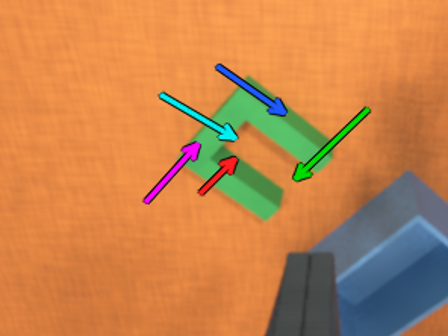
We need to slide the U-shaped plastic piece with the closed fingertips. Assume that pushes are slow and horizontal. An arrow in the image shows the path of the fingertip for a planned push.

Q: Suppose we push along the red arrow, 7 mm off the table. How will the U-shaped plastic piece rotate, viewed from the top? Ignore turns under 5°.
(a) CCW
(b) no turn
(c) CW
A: b
